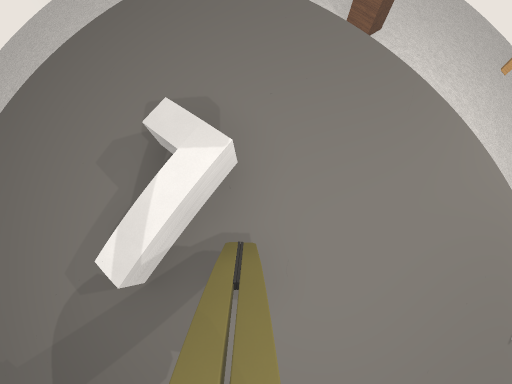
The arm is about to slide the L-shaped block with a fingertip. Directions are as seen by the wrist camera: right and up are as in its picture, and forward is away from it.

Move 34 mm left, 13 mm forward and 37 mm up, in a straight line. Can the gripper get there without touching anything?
No
